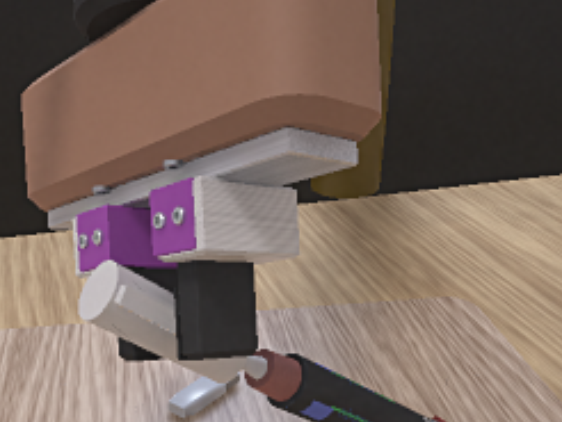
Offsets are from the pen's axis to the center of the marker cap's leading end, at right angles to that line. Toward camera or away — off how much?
2 mm away from the camera.
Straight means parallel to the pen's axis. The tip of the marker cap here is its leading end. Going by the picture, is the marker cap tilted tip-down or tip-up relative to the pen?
tip-down
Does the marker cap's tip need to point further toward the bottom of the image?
No
